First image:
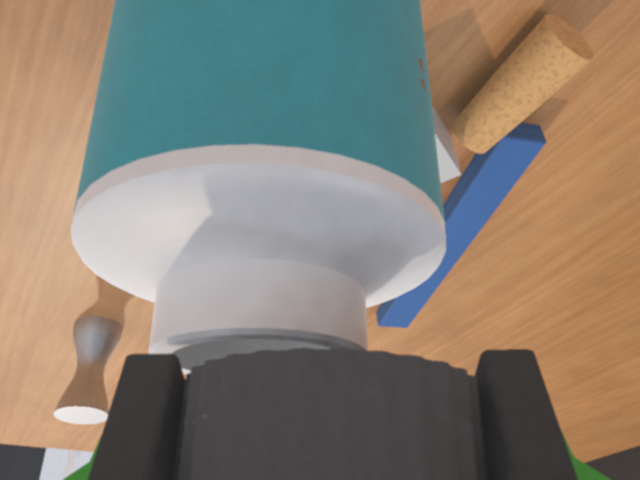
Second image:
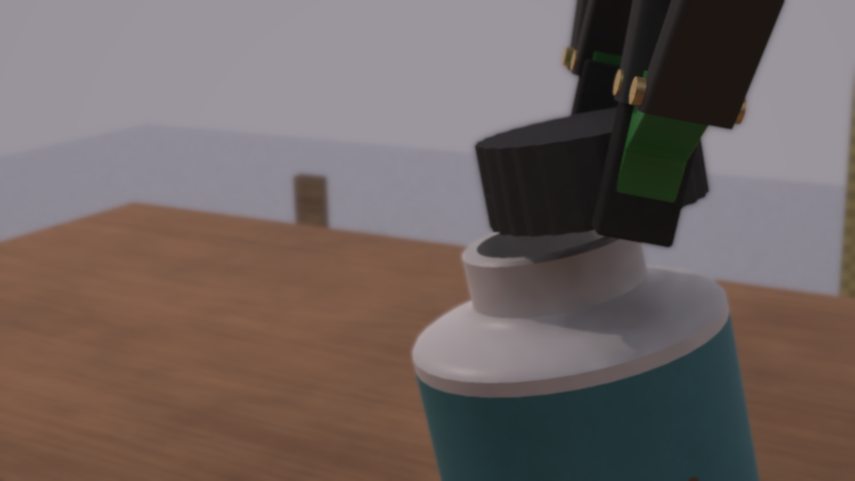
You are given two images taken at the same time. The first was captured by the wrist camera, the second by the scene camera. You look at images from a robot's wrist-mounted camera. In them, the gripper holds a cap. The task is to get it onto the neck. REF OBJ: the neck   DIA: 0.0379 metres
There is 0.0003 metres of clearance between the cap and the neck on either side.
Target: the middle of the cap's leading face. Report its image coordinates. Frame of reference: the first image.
(331, 386)

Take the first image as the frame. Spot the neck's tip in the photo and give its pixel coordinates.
(260, 361)

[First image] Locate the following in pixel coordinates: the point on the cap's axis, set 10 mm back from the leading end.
(330, 455)

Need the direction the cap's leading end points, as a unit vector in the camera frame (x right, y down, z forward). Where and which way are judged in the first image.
[0.03, -0.90, 0.44]

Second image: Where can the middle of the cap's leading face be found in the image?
(597, 207)

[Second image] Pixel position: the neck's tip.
(548, 235)

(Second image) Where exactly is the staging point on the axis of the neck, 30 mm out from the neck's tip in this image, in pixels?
(519, 96)

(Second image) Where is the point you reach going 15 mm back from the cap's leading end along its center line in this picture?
(585, 134)

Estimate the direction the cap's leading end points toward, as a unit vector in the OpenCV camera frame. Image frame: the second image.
[0.19, 0.96, 0.18]

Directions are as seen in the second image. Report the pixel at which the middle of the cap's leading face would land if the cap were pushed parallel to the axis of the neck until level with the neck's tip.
(603, 237)

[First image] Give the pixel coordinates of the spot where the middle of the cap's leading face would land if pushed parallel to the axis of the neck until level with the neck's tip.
(330, 347)

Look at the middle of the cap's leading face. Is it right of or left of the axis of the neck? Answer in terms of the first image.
Right

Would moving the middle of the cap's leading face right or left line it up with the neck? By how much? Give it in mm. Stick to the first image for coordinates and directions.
Left, 11.7 mm

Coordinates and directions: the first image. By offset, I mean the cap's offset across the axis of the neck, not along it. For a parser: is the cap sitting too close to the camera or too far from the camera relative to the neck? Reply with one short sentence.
It is too close to the camera.

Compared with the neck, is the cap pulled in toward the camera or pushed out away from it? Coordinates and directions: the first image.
Pulled in

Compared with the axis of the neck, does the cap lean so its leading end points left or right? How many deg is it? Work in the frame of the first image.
Right, 2°

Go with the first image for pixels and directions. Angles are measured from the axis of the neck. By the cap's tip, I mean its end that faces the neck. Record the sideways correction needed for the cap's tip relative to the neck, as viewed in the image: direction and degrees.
Left, 2°

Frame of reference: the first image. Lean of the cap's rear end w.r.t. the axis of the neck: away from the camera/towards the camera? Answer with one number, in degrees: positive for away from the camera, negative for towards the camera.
-1

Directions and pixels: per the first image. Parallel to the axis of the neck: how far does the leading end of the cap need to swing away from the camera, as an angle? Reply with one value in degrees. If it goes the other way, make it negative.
-1
